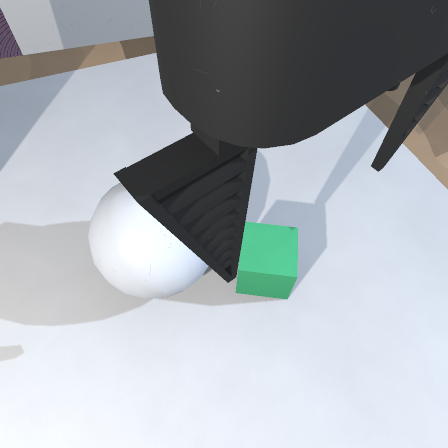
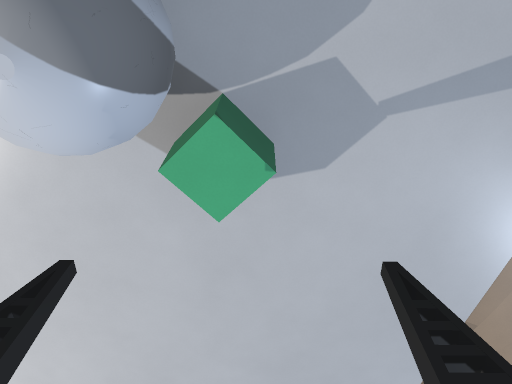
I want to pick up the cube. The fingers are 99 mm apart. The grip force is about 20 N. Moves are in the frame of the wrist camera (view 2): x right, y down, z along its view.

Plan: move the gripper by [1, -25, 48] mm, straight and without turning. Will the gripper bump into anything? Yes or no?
No

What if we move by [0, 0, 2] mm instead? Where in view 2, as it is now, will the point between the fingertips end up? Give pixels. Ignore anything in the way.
[228, 265]

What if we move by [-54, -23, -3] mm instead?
[56, 196]

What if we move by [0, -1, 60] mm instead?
[237, 240]

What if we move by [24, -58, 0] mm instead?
[303, 87]

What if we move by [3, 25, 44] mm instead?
[241, 305]

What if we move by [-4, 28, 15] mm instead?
[220, 336]

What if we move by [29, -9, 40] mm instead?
[303, 227]
